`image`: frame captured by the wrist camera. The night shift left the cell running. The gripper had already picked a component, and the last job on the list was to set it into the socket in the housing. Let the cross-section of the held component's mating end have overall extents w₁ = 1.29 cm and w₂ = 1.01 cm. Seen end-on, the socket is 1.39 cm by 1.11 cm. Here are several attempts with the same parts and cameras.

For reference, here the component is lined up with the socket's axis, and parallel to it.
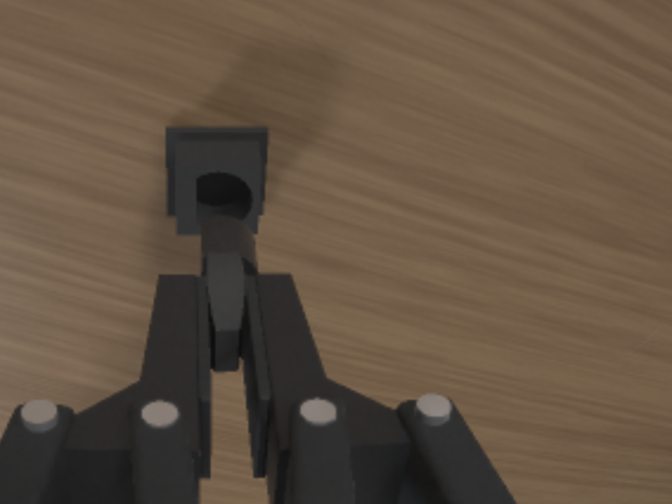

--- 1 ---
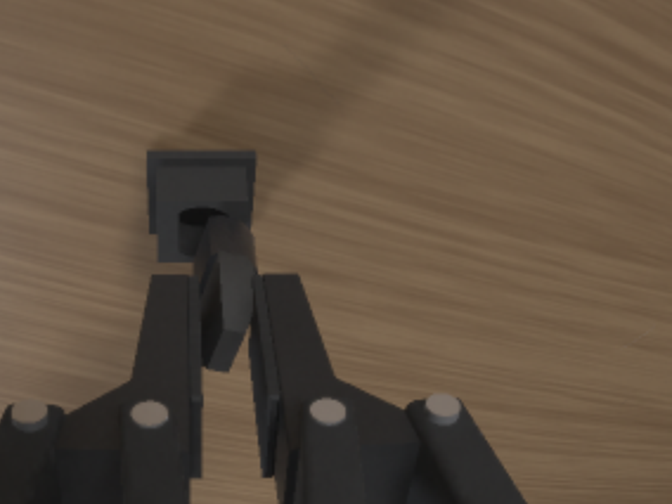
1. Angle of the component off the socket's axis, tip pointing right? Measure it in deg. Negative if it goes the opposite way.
-1
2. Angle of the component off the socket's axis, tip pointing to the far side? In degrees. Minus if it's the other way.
+10
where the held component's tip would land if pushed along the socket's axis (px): (219, 232)

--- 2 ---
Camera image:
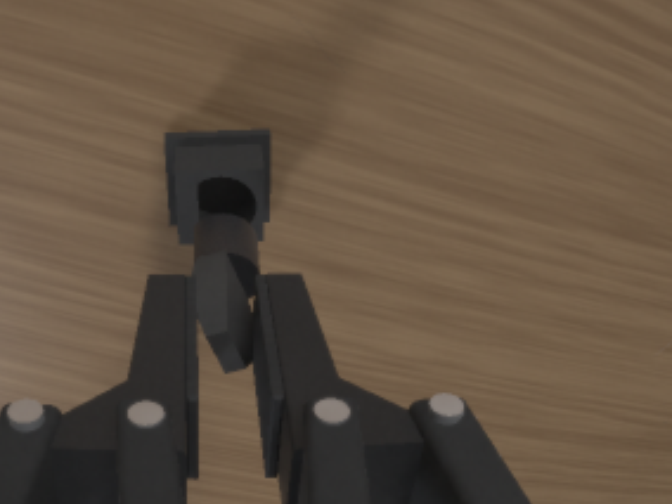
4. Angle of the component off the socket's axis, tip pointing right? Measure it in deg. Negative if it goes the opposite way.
+1
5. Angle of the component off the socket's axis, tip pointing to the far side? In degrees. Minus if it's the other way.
-4
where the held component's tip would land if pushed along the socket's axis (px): (221, 218)

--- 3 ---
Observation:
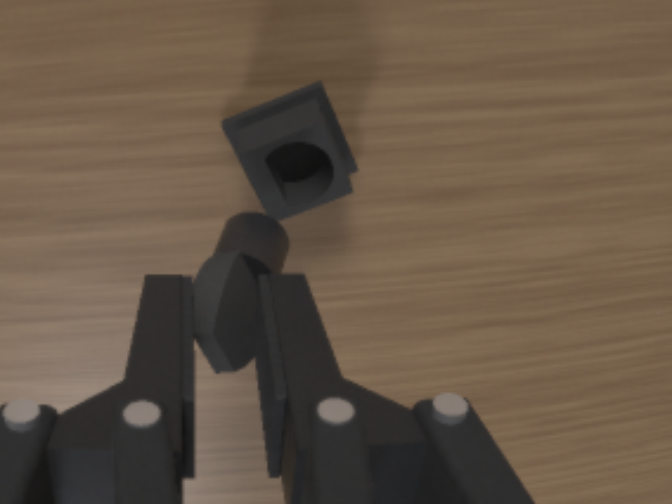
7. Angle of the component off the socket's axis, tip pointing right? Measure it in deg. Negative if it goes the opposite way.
+18
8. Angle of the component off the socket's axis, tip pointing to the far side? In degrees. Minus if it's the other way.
-4
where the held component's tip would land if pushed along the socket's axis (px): (254, 216)

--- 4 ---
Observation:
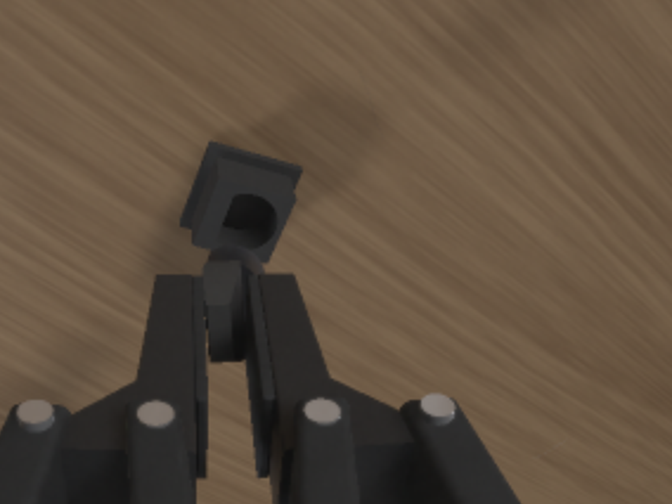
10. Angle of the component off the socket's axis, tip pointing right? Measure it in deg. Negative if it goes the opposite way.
+5
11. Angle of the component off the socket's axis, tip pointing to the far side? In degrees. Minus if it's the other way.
+19
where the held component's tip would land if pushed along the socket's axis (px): (226, 231)
